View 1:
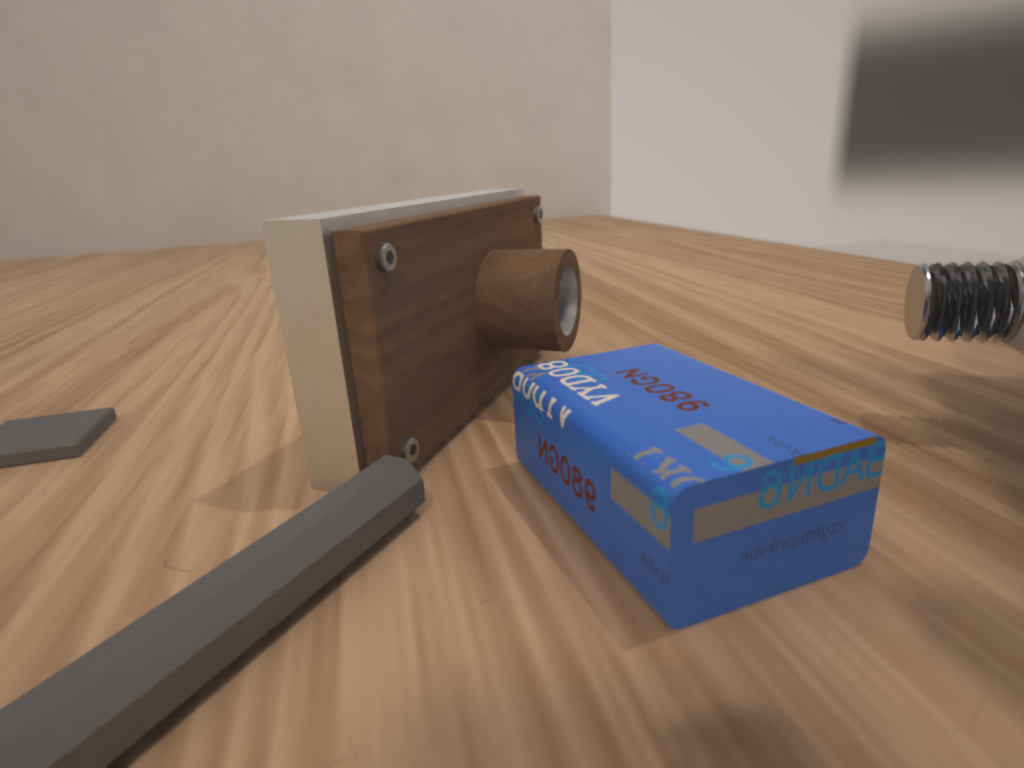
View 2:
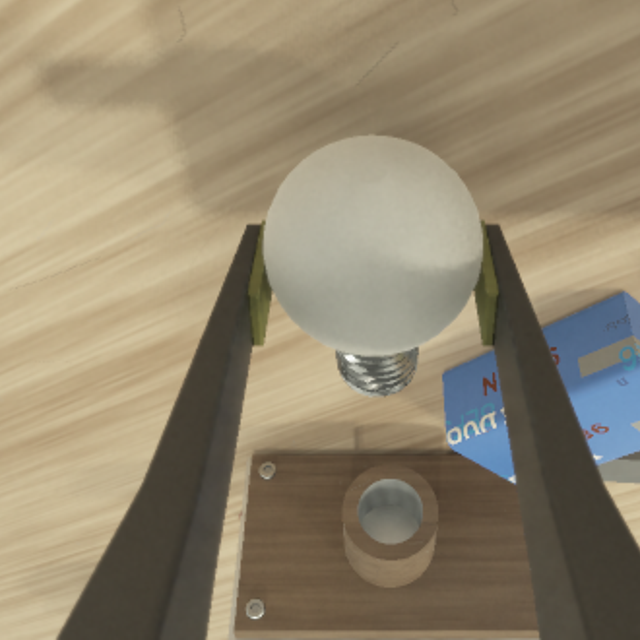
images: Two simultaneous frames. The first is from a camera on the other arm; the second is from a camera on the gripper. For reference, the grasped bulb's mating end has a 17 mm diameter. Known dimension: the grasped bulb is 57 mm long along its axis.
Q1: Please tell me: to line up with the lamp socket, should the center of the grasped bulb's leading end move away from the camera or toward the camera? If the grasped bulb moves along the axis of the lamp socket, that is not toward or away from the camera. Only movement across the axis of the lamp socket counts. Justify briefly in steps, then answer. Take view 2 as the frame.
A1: View 2: leading end at (377, 361), lamp socket at (390, 510)
View 1: leading end at (914, 302), lamp socket at (568, 301)
Let g be the gap along the axis, d the offset away from view 2's camera, and s the offset to the right in view 2
s ≈ -3.7 mm
In view 2 it looks 28.1 mm out along the axis: 0.38 g + 0.92 d + 0.02 s = 28.1
In view 1 it looks 74.2 mm out along the axis: 0.96 g + 0.05 d - 0.27 s = 74.2
Solving: g = 76.3 mm, d = -0.9 mm
=> away
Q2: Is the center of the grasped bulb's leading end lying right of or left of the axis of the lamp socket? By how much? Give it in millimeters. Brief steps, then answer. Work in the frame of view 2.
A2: Leading end at (377, 361), lamp socket at (390, 510)
Gap along the axis ≈ 76.1 mm
Pushed straight in, it lands at (376, 513)
Its miss has a component of 13.9 px left
Scale that way ≈ 3.73 px/mm
Offset = 13.9 / 3.73 = 3.7 mm
=> left, 3.7 mm
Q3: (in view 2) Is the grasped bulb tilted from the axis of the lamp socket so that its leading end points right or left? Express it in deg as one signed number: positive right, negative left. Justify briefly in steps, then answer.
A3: Leading end at (377, 361)
50 mm back along its center line: (371, 201)
If it were straight, that would be at (378, 198)
The difference has a component of 6.9 px left
At about 6.14 px/mm, that's 6.9 / 6.14 = 1.1 mm
Its rear end leans asin(1.1 / 50) = 1° that way, so its leading end points right
=> 1
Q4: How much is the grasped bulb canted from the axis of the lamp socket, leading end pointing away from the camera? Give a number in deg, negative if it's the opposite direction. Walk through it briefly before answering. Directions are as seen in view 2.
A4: If it were straight, the grasped bulb would be seen about 31° from end-on
It's seen about 30° from end-on
Its rear end leans 31 - 30 = 1° toward the camera, so its leading end points away from the camera
=> 1
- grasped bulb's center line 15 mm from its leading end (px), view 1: (998, 302)
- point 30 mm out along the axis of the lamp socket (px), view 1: (690, 304)
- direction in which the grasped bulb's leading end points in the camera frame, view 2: [0.02, 0.69, 0.73]
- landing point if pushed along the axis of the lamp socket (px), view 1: (572, 295)
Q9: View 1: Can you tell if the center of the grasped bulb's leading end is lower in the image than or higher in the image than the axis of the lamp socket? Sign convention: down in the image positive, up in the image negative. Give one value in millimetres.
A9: -1.6
